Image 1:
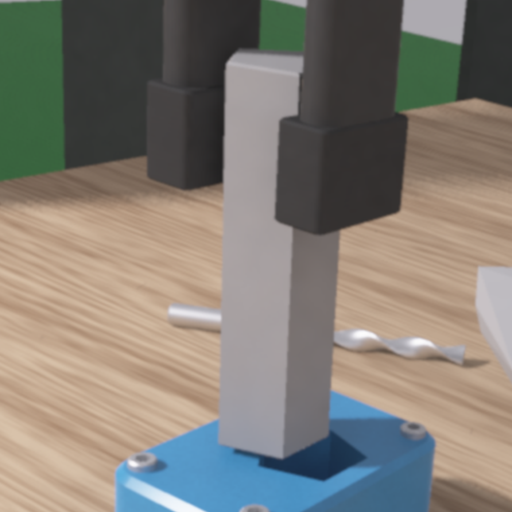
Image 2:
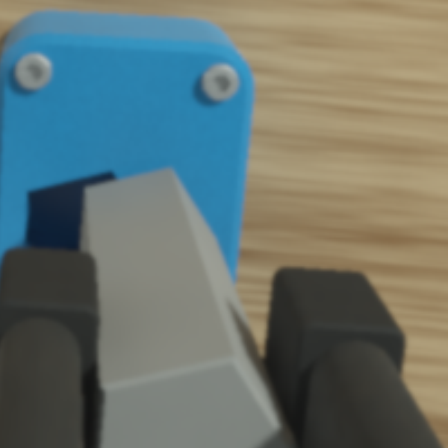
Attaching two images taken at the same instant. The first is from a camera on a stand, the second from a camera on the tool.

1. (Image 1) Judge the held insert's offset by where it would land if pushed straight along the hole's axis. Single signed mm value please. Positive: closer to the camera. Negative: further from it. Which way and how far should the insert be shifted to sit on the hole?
4

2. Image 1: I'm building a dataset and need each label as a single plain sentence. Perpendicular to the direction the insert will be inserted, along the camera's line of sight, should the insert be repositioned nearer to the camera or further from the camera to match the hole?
It should be repositioned nearer to the camera.

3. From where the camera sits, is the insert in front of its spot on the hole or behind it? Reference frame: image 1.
behind

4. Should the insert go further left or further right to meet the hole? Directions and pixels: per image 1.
right

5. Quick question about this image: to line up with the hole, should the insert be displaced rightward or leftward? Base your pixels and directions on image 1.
It should be displaced rightward.

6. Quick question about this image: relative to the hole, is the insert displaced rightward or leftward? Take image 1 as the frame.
It's displaced leftward.
